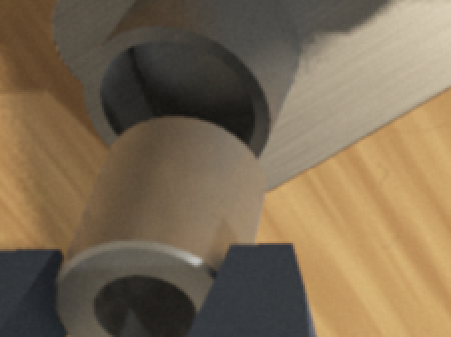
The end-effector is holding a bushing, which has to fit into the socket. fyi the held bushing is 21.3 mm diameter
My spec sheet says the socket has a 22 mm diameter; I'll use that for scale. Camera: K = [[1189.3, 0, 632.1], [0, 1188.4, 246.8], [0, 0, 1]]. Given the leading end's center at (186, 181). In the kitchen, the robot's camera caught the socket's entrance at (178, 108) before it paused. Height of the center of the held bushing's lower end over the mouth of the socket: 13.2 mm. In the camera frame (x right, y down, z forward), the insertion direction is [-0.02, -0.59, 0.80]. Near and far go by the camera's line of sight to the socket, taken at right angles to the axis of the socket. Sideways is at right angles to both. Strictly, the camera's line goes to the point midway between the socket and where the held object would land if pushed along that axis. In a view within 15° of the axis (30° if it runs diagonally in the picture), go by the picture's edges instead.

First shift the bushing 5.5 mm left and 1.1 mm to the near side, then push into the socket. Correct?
Not yet. Swing the bushing's rear end 5° left, pivoting on its leading end. Then make that move, and guide it straight in.
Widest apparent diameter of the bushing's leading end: 163 px
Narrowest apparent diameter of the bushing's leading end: 121 px
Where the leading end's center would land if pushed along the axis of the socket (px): (211, 132)
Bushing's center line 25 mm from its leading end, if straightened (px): (129, 294)
